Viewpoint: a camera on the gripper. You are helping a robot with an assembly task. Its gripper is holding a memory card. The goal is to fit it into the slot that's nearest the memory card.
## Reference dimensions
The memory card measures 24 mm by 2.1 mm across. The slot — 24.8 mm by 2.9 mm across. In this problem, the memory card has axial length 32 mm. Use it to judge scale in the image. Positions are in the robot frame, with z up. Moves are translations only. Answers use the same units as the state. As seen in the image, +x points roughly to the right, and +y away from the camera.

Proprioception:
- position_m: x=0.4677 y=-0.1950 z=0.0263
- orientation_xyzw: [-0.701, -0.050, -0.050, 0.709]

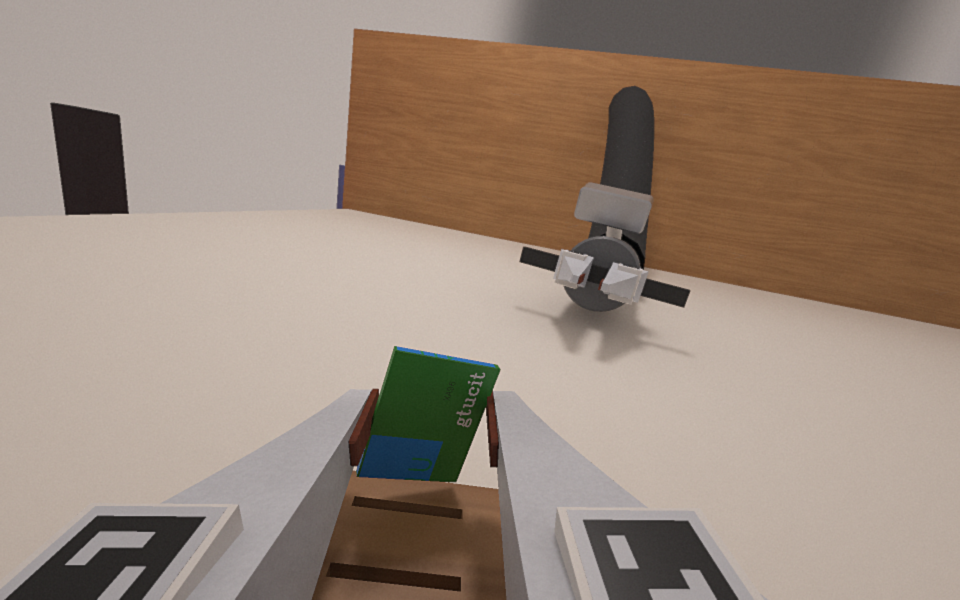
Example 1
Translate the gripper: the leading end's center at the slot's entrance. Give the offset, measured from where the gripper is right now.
x=0.0012 y=-0.0048 z=-0.0041
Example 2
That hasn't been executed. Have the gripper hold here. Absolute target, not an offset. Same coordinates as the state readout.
x=0.4677 y=-0.1950 z=0.0263
